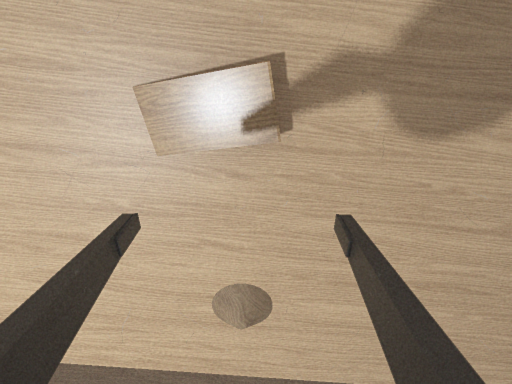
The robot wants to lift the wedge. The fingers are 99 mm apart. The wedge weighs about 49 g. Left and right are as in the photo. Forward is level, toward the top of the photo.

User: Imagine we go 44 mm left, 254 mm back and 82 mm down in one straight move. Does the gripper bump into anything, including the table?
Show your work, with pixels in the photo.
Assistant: Path of the gripper's tip: (237, 220) to (211, 361)
Height above the table: 118 mm to 36 mm
Nothing is in the way.
Answer: No
